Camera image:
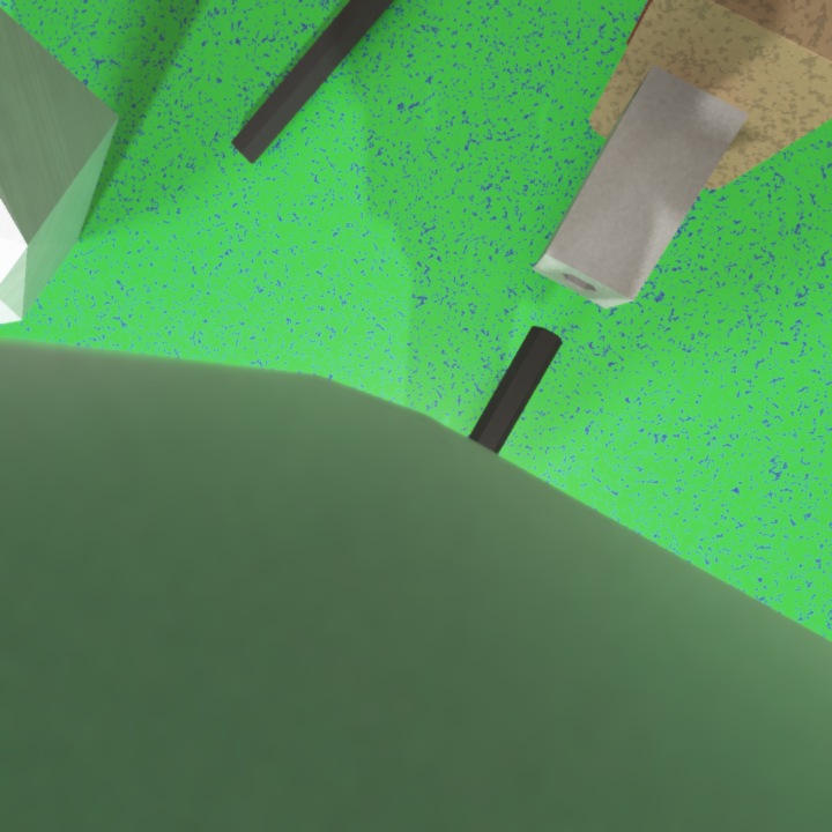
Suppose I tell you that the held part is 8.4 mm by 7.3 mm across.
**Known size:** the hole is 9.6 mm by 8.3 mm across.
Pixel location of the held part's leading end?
(547,333)

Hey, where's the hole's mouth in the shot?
(578,283)

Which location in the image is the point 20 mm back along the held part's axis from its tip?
(506,405)

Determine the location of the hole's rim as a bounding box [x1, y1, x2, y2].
[560, 273, 596, 293]

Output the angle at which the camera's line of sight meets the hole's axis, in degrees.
77.5

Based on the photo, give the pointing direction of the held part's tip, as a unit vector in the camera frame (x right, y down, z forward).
[0.48, -0.87, -0.07]

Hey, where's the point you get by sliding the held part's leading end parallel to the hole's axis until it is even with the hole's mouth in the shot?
(576,284)

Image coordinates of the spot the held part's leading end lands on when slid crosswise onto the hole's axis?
(549,332)

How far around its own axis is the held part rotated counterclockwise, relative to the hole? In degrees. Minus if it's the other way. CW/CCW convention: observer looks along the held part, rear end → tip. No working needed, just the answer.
0.0

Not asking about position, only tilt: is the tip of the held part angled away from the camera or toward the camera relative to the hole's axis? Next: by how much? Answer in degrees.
6.0° away

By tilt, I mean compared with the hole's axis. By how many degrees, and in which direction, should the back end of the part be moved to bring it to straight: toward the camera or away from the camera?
6.0°, away from the camera

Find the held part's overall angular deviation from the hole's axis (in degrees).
6.0
